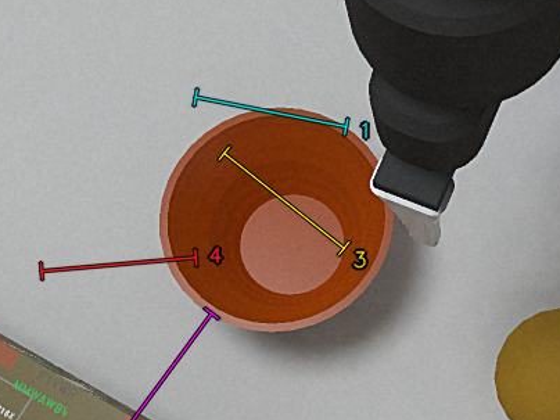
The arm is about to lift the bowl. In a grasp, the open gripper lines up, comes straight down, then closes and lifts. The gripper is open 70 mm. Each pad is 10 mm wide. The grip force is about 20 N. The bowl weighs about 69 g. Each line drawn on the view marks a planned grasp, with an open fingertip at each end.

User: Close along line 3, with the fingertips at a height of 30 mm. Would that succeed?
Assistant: No.
